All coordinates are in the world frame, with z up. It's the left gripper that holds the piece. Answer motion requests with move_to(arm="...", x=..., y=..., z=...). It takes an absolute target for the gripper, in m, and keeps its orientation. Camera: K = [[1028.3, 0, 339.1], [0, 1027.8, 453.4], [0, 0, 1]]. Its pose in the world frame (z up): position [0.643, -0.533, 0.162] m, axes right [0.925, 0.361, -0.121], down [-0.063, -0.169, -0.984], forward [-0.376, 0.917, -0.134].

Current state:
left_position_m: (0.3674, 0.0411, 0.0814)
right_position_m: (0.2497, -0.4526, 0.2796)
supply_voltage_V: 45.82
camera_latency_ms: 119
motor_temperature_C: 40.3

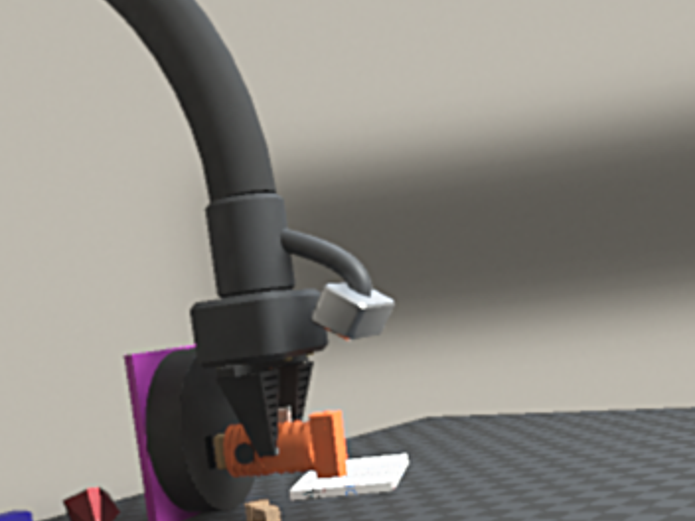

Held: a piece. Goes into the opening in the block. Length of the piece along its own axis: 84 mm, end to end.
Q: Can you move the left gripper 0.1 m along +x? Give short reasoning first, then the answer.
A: Now at (0.3674, 0.0411, 0.0814)
Move by (0.1000, 0.0000, 0.0000)
x: 0.3674 + 0.1000 = 0.4674
y: 0.0411 + 0.0000 = 0.0411
z: 0.0814 + 0.0000 = 0.0814
=> move_to(arm="left", x=0.4674, y=0.0411, z=0.0814)
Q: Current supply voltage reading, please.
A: 45.82 V
